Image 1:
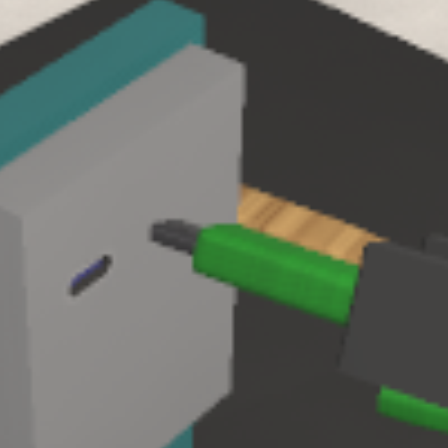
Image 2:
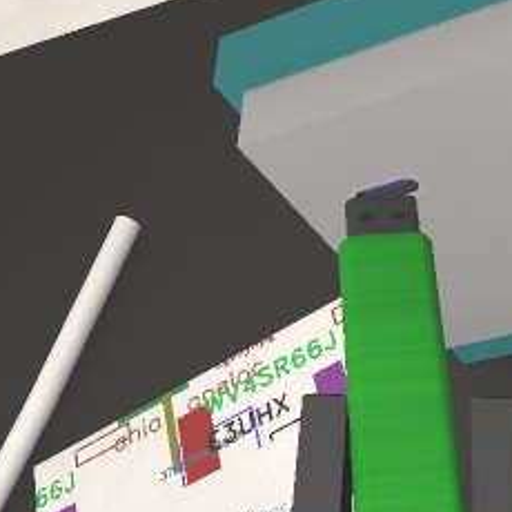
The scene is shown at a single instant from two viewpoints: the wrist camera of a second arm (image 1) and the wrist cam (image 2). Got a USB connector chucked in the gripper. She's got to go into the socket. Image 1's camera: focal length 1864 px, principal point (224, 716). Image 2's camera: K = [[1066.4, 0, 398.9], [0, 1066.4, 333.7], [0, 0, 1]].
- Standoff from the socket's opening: 9.0 mm
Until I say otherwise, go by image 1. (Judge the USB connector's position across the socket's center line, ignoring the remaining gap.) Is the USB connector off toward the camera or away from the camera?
toward the camera
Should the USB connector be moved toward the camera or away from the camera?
away from the camera
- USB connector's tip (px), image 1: (163, 229)
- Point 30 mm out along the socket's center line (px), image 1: (278, 366)
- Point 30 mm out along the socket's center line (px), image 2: (379, 403)
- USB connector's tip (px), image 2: (380, 201)
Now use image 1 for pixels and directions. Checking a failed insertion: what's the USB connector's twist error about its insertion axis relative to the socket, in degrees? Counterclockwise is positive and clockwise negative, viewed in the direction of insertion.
-26.1°
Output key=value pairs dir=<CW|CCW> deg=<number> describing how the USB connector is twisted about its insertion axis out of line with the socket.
dir=CW deg=26.1
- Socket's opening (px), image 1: (89, 275)
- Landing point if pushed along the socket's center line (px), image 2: (382, 141)
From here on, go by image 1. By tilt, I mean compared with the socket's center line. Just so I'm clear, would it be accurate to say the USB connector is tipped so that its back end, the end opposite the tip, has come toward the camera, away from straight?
No
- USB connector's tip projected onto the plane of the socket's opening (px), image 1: (107, 203)
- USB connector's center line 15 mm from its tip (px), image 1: (268, 266)
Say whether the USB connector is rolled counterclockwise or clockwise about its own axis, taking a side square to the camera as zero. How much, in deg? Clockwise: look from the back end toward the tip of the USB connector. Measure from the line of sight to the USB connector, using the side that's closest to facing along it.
Hard to tell from this view: somewhere between 6.0 deg counterclockwise and 37.0 deg counterclockwise. A closer look or another angle would help.
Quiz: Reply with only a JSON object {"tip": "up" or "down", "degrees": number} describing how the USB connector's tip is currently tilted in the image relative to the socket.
{"tip": "down", "degrees": 4.9}
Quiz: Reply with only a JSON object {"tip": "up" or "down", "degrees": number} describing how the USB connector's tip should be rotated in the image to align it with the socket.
{"tip": "up", "degrees": 4.9}
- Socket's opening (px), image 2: (386, 191)
